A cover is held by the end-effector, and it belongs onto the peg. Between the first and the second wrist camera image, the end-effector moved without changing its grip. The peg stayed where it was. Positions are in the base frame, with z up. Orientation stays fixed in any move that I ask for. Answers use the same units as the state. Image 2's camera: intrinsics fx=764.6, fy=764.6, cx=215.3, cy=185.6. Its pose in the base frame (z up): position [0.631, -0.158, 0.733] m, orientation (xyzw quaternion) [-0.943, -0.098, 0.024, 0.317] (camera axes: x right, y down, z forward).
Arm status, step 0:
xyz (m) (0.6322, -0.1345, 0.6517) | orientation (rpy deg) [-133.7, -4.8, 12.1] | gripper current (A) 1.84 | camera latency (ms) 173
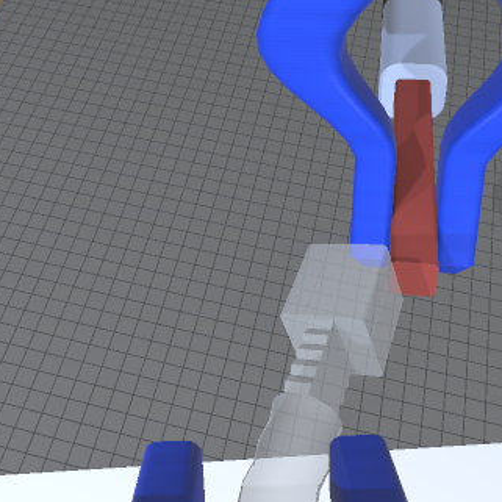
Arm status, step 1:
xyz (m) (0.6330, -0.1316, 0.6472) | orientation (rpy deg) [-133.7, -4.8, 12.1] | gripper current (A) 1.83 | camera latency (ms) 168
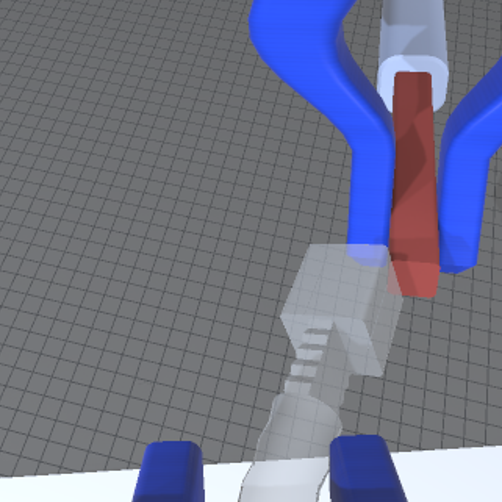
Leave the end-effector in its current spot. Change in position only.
(0.0000, 0.0000, 0.0000)
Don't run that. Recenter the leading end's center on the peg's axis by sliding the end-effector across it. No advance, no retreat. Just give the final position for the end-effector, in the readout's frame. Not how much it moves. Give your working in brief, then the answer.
Now at (0.6330, -0.1316, 0.6472)
Move by (0.0078, -0.0005, -0.0021)
x: 0.6330 + 0.0078 = 0.6408
y: -0.1316 - 0.0005 = -0.1321
z: 0.6472 - 0.0021 = 0.6451
So: (0.6408, -0.1321, 0.6451)
